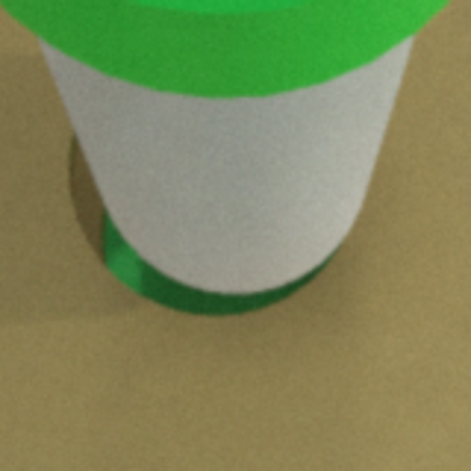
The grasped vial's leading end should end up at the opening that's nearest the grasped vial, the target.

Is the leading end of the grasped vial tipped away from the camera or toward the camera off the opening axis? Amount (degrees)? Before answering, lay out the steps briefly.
If it were straight, the grasped vial would be seen about 17° from end-on
It's seen about 12° from end-on
Its tail end leans 17 - 12 = 5° toward the camera, so its leading end points away from the camera
Answer: away, 5°
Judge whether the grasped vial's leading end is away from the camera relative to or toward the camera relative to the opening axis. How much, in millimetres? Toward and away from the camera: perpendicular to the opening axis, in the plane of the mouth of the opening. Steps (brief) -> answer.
Leading end at (232, 156), opening at (214, 171)
Gap along the axis ≈ 9.8 mm
Pushed straight in, it lands at (238, 188)
Its miss has a component of 21.1 px toward the camera
Scale that way ≈ 10.63 px/mm
Offset = 21.1 / 10.63 = 2.0 mm
Answer: toward, 2.0 mm
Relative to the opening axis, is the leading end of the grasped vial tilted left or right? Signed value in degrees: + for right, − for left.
-2
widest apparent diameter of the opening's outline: 292 px
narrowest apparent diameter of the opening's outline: 286 px
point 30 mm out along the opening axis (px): (188, 58)
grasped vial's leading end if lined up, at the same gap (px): (207, 139)
